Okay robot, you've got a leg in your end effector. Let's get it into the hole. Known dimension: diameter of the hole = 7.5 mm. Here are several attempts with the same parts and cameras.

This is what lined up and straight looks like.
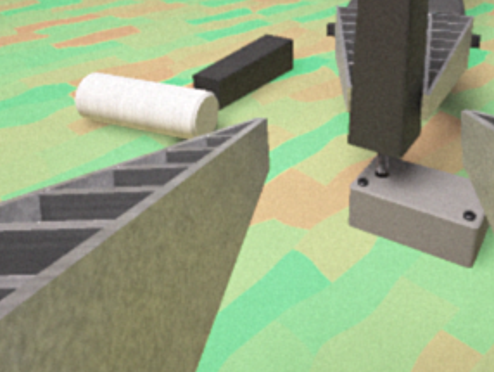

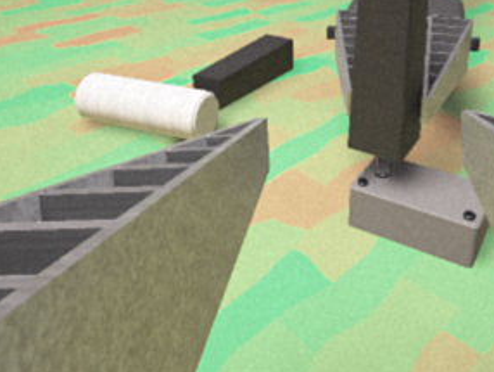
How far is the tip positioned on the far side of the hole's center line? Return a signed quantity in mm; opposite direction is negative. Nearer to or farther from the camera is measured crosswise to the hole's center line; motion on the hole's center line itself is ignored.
0.5
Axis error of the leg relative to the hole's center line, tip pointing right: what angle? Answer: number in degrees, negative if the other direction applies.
0

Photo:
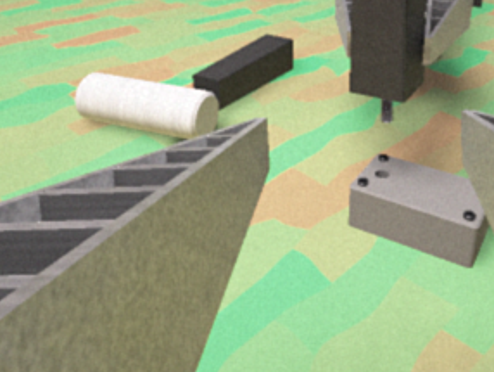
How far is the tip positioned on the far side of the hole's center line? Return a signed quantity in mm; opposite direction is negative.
4.6
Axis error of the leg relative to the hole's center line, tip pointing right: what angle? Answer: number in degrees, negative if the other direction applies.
2

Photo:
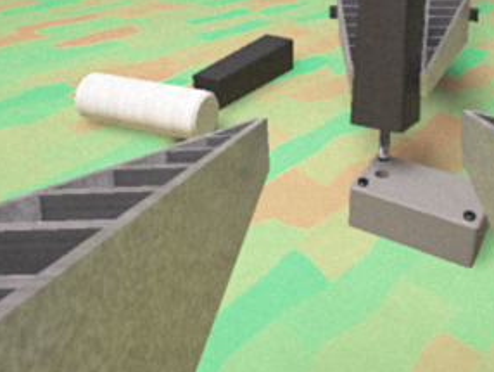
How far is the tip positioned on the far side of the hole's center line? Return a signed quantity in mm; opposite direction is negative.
7.8
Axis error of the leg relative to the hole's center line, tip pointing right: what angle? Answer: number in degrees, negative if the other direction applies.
1

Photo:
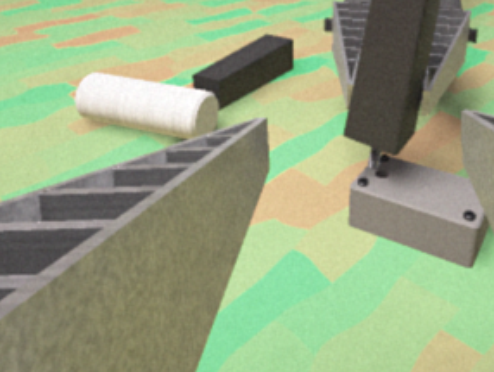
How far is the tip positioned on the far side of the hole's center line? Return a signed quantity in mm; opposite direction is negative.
1.8
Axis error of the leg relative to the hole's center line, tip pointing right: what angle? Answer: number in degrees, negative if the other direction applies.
-7

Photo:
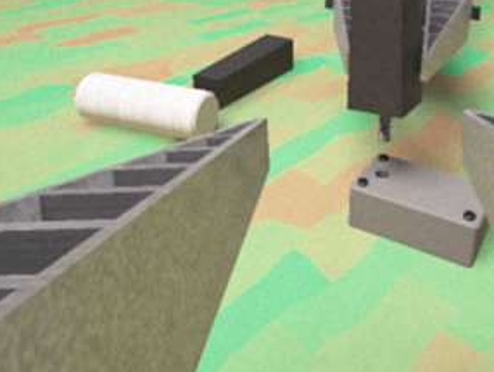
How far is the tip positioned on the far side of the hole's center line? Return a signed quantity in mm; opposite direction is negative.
-1.6
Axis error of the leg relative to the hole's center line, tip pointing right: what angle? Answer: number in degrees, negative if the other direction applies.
3
